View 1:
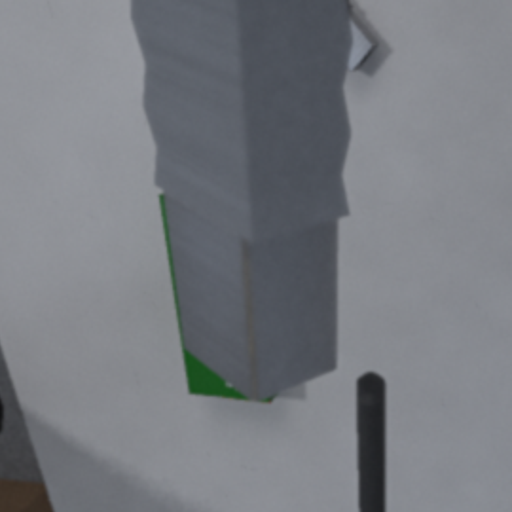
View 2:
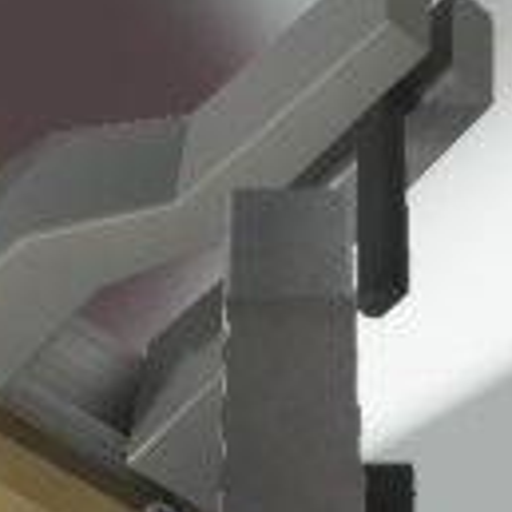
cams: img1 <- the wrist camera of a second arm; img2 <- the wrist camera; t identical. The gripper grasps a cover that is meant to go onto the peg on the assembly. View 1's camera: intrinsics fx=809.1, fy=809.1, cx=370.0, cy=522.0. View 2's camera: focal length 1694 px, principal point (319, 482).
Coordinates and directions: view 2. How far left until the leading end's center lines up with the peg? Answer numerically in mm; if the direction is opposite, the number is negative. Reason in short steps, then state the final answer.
Leading end at (289, 250), peg at (384, 302)
Gap along the axis ≈ 2.5 mm
Pushed straight on, it lands at (290, 232)
Its miss has a component of 94.6 px left
Scale that way ≈ 12.26 px/mm
Offset = 94.6 / 12.26 = 7.7 mm
Answer: -7.7
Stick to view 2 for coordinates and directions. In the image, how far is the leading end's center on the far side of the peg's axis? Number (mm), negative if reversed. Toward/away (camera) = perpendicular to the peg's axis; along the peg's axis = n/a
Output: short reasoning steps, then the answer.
View 2: leading end at (289, 250), peg at (384, 302)
View 1: leading end at (259, 359), peg at (370, 382)
Let g be the gap along the axis, d the offset away from view 2's camera, and s the offset to the right in view 2
s ≈ -7.7 mm
In view 2 it looks -4.3 mm out along the axis: 0.6 g + 0.8 d + 0.04 s = -4.3
In view 1 it looks 2.3 mm out along the axis: 0.85 g - 0.41 d + 0.34 s = 2.3
Solving: g = 2.5 mm, d = -6.9 mm
Answer: -6.9
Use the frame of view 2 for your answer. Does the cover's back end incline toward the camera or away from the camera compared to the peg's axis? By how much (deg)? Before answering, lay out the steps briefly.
If it were straight, the cover would be seen about 35° from end-on
It's seen about 37° from end-on
Its back end leans 37 - 35 = 2° away from the camera, so its leading end points toward the camera
Answer: away, 2°
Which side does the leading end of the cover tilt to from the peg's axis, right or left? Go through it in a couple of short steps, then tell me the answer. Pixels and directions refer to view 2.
Leading end at (289, 250)
20 mm back along its center line: (291, 422)
If it were straight, that would be at (282, 415)
The difference has a component of 9.2 px right
At about 14.16 px/mm, that's 9.2 / 14.16 = 0.6 mm
Its back end leans asin(0.6 / 20) = 2° that way, so its leading end points left
Answer: left
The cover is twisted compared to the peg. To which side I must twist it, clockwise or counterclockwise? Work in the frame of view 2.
Clockwise
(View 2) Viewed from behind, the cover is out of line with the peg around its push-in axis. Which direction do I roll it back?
Clockwise
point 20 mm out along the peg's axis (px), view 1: (368, 164)
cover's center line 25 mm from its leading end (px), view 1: (240, 58)
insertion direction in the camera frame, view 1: [0.01, 0.74, 0.67]
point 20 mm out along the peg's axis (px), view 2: (388, 465)
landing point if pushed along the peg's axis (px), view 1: (262, 382)
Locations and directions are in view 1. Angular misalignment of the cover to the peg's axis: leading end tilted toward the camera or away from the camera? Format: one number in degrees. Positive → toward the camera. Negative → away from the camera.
0
